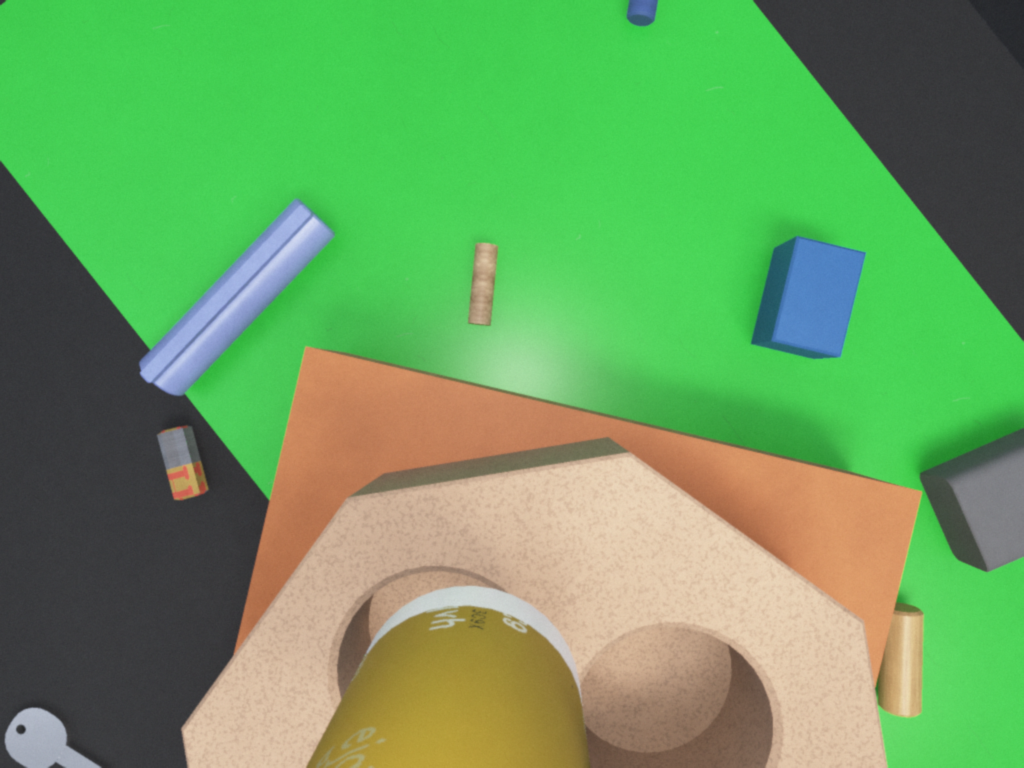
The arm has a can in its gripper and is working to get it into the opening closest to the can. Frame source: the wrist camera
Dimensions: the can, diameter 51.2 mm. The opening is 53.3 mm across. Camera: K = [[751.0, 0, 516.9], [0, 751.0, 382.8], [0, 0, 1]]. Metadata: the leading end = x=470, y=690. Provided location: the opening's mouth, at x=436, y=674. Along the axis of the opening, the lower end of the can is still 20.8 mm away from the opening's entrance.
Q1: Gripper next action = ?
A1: Swing the can's back end 4° closer to the camera, pivoting on its leading end. Move the can 9.0 mm left and 7.0 mm farther from the camera. Then slide it straight in.
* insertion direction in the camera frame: [0.01, -0.01, 1.00]
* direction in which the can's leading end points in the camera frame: [0.02, -0.07, 1.00]
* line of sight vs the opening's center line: 22°
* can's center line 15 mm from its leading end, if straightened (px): x=464, y=719
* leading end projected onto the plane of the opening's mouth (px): x=475, y=657
